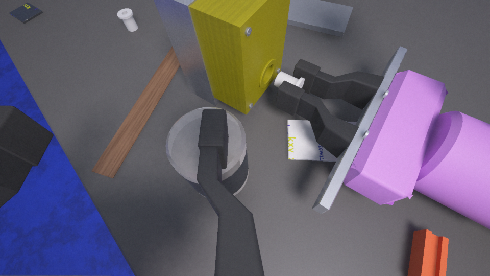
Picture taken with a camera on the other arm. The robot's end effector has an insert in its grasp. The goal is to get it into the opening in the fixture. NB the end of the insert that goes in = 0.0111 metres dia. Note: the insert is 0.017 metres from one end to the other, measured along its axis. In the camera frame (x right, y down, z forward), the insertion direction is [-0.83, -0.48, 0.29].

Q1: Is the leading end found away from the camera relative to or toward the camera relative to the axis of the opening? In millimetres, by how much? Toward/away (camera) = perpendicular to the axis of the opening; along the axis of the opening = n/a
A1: Hard to tell from this view: probably between 8.0 mm toward and 2.0 mm away. I'd look again from closer, or from another side.
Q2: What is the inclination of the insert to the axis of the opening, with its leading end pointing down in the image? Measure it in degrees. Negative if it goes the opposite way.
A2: 0
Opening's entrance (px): x=268, y=74
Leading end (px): x=278, y=78
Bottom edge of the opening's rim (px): x=264, y=82
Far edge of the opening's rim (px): x=271, y=75
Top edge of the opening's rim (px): x=272, y=65
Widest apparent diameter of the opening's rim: 19 px
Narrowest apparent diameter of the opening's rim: 6 px
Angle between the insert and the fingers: 0 deg
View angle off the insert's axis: 73 deg
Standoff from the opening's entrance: 8.0 mm
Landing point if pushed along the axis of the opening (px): x=268, y=74
